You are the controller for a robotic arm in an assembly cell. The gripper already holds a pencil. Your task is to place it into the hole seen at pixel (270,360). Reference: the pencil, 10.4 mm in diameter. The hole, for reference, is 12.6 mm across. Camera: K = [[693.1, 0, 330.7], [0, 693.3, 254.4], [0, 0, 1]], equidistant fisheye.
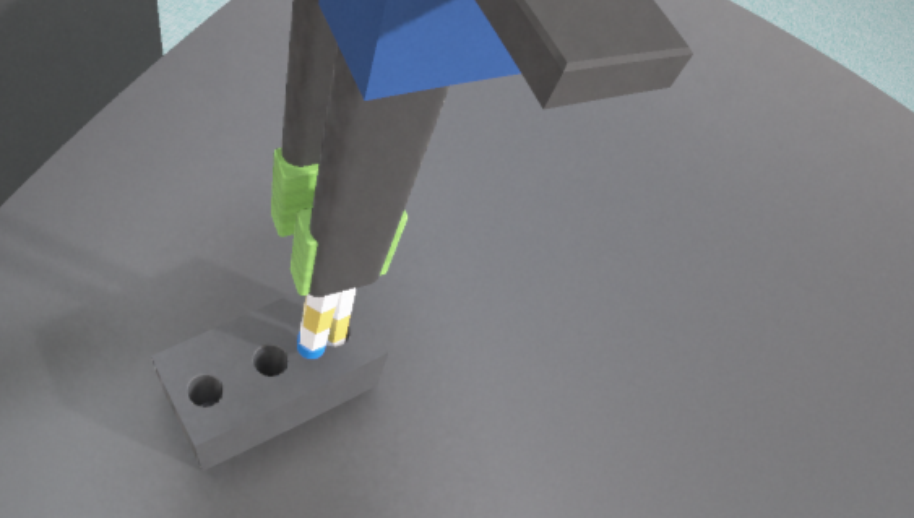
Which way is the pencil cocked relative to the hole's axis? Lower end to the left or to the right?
left

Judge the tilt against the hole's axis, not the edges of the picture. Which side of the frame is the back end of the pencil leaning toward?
Right

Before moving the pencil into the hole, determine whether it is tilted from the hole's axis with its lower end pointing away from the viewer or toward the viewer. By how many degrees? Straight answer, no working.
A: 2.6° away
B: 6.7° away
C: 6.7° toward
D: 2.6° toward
B

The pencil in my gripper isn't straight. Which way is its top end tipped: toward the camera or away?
Toward the camera.

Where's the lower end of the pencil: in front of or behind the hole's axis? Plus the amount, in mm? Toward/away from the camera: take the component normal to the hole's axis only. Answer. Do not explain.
behind, 4.5 mm
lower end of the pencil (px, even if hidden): [310, 346]
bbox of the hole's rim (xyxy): [253, 344, 287, 375]
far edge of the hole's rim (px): [271, 344]
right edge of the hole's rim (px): [287, 361]
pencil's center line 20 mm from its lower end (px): [315, 326]
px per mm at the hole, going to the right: 2.7
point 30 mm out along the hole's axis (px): [270, 321]
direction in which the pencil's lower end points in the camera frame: [-0.10, 0.46, 0.88]
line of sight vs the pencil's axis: 20.1°
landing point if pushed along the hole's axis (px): [310, 351]
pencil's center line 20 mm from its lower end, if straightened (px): [313, 320]
